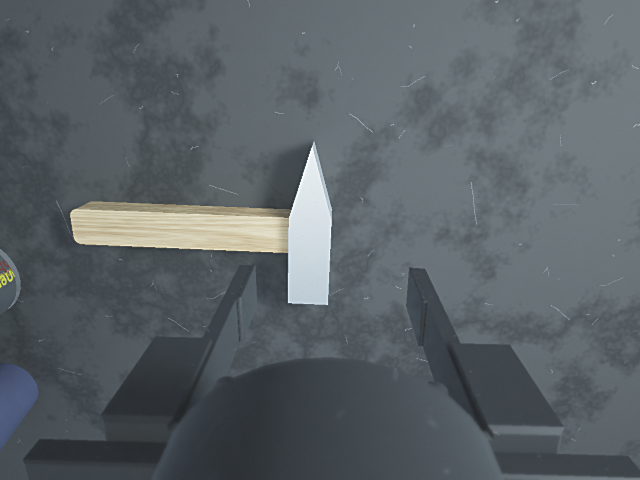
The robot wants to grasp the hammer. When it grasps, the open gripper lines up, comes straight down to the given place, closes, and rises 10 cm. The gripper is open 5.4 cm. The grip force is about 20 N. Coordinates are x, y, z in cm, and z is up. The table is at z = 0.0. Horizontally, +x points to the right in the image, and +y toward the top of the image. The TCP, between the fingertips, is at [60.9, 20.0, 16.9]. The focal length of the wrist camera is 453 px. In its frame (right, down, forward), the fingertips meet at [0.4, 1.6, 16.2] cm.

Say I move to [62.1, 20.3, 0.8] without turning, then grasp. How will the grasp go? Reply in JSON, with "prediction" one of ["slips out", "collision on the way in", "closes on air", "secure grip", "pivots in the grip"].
{"prediction": "collision on the way in"}

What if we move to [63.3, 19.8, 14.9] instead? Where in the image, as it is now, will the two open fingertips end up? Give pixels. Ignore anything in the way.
[323, 269] and [459, 271]

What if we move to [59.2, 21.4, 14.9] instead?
[218, 231] and [356, 233]

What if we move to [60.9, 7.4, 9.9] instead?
[285, 426] and [376, 429]

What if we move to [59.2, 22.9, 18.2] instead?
[190, 216] and [363, 218]

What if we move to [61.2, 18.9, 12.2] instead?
[280, 264] and [397, 266]

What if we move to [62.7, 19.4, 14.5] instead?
[308, 274] and [441, 277]

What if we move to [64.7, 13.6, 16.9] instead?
[357, 429] and [492, 433]
